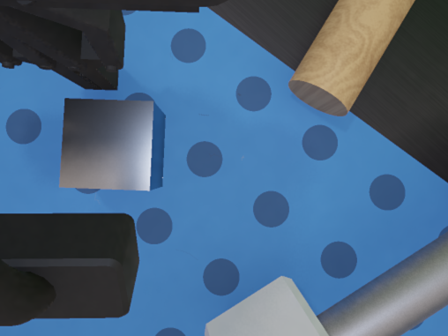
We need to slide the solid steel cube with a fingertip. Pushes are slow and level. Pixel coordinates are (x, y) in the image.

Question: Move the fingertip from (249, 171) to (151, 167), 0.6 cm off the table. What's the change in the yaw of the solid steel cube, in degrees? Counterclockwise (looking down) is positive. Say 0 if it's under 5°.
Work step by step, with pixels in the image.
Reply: In the image, it goes mostly left.
The center of mass is at (118, 147). Projected to the push's height, it's at (125, 148).
The push's line passes below the center of mass.
Pushing left, below the center of mass, turns it clockwise.
Answer: -7
